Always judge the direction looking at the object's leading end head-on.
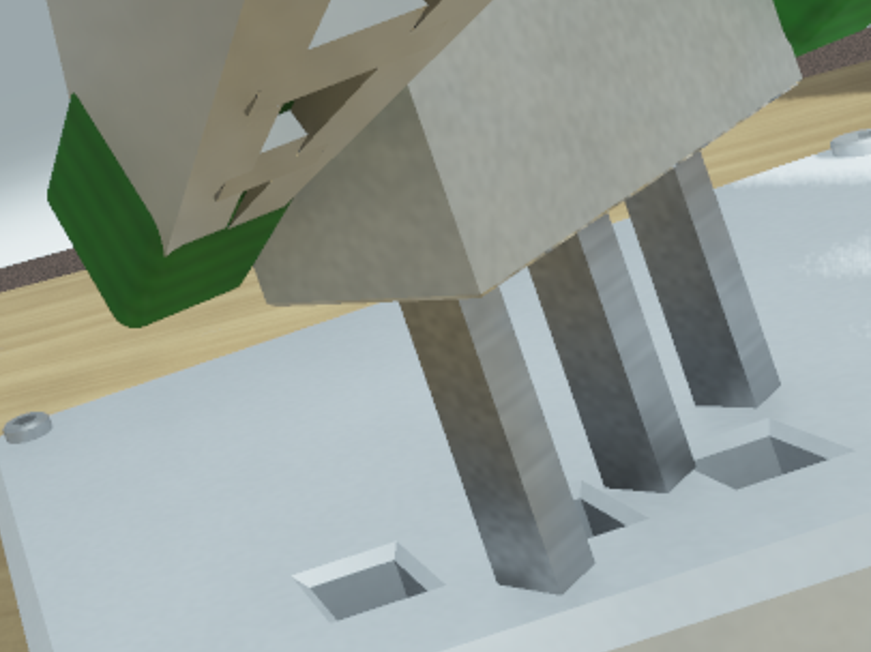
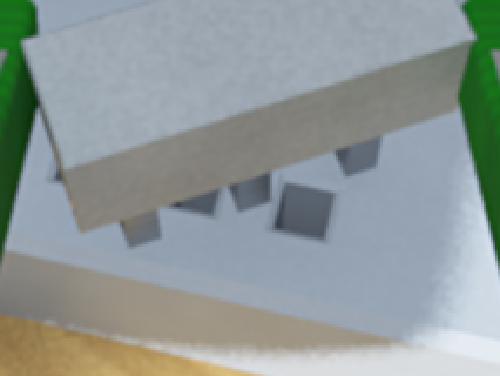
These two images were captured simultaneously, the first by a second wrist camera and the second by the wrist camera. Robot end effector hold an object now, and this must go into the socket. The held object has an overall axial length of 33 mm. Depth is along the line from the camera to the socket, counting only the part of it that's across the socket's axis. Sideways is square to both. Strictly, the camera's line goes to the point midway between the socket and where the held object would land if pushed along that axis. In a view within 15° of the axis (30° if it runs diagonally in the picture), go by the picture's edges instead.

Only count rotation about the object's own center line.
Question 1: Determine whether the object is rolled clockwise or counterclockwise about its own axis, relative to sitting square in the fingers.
clockwise
